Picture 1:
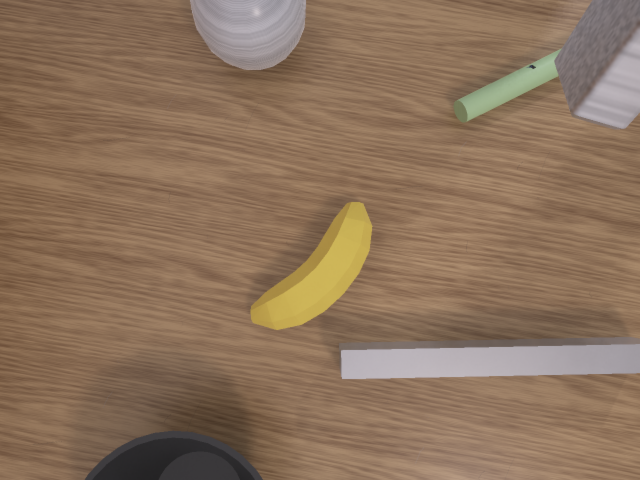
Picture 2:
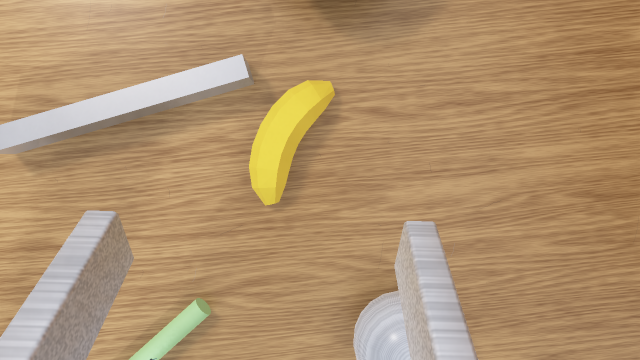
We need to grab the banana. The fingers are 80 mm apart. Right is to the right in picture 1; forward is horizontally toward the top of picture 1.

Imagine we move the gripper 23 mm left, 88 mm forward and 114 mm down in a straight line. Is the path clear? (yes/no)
yes
